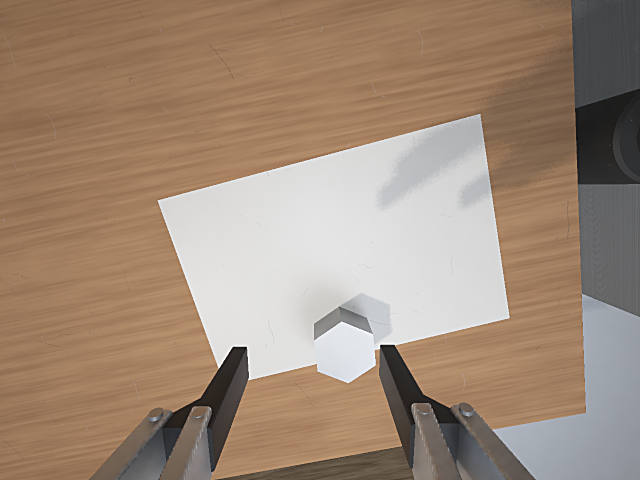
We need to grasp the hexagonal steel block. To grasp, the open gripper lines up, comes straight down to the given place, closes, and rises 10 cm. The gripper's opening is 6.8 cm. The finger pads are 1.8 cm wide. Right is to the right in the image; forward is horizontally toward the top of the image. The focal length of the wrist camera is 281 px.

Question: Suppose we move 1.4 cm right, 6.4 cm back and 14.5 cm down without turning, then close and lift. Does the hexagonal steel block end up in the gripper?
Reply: No.
